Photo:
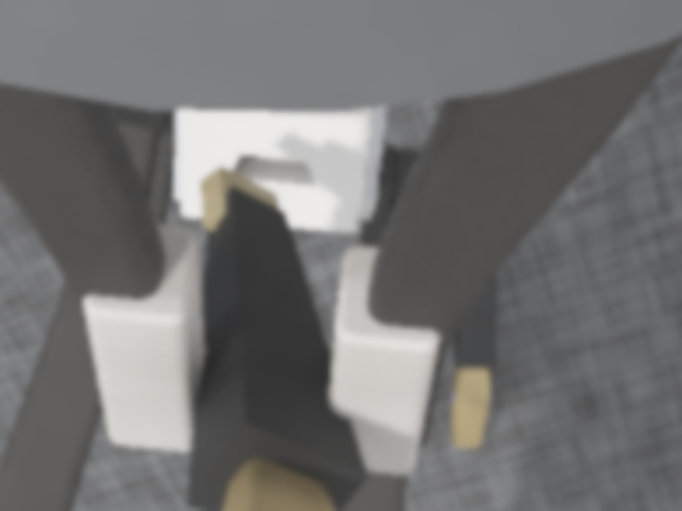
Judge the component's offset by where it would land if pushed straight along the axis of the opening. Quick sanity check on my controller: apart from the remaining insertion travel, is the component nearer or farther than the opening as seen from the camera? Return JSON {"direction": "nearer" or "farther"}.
{"direction": "nearer"}
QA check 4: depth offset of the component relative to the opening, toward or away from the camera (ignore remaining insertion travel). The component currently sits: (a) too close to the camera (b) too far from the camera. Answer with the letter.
a
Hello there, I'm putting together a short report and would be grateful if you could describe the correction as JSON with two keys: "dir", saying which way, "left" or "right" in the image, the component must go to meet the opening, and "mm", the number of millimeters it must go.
{"dir": "right", "mm": 3}
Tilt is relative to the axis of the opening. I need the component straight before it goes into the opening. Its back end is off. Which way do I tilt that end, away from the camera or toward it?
Toward the camera.
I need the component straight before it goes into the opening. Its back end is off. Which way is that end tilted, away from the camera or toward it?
Away from the camera.
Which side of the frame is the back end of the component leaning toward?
Right
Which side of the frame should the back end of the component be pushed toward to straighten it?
Left
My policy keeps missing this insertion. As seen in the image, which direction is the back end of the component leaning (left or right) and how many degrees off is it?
Right, 10.5 degrees
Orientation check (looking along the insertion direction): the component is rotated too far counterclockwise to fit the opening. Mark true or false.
False
